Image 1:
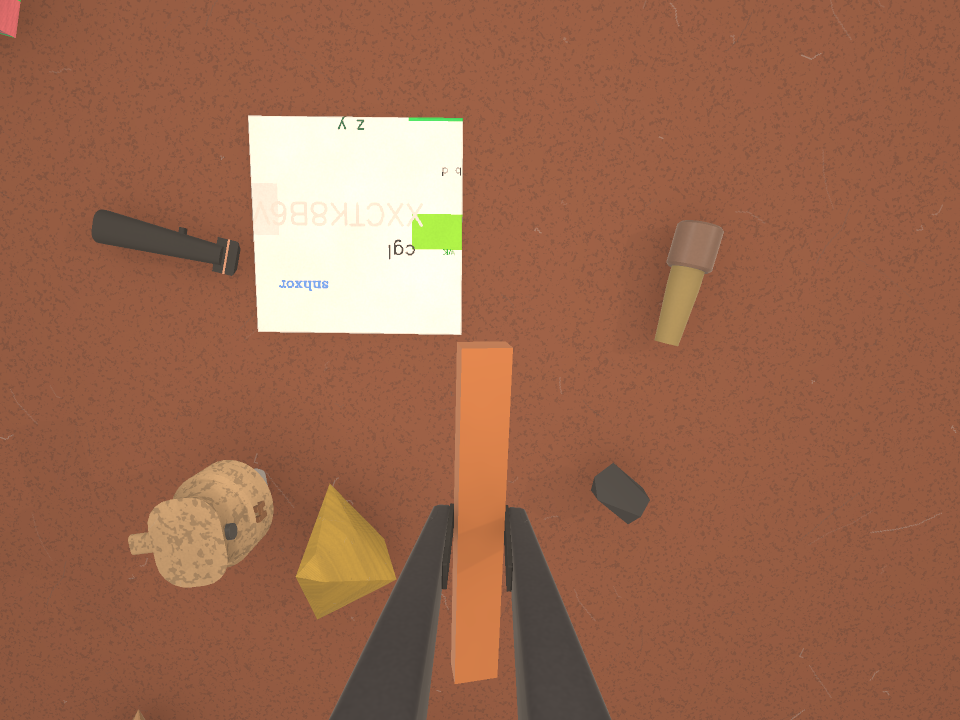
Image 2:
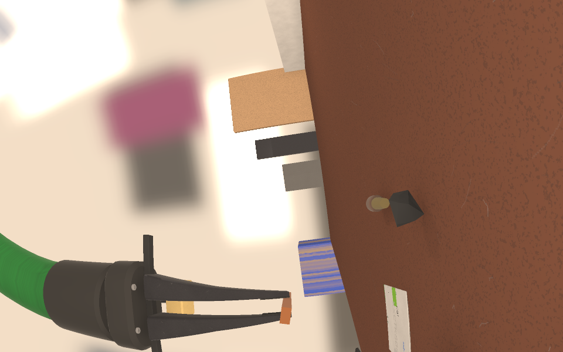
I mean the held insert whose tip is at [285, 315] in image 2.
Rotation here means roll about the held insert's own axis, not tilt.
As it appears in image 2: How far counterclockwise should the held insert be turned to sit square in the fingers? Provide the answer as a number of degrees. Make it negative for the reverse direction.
13
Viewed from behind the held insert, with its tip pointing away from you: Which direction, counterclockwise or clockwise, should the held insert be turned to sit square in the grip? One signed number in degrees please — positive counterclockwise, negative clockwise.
-13
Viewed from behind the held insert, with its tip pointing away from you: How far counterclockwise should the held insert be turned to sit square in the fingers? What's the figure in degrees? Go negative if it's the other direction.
-13
